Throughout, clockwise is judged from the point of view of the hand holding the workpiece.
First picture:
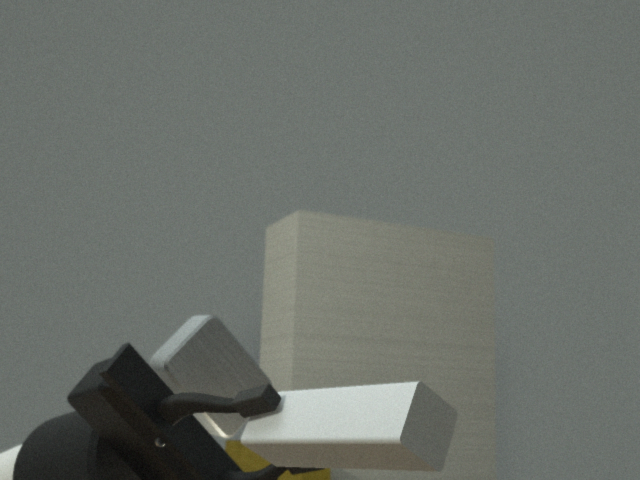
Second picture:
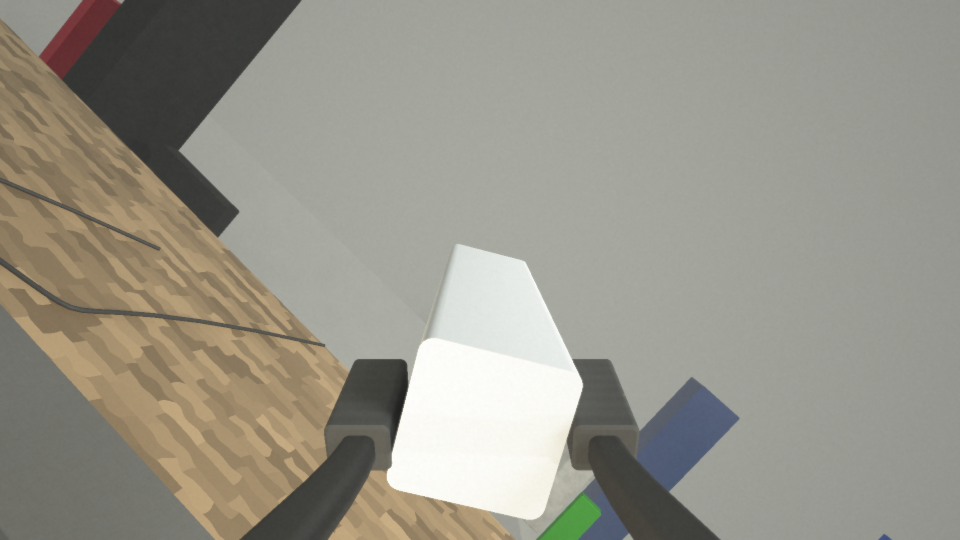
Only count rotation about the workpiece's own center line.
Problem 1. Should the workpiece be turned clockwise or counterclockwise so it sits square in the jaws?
Counterclockwise
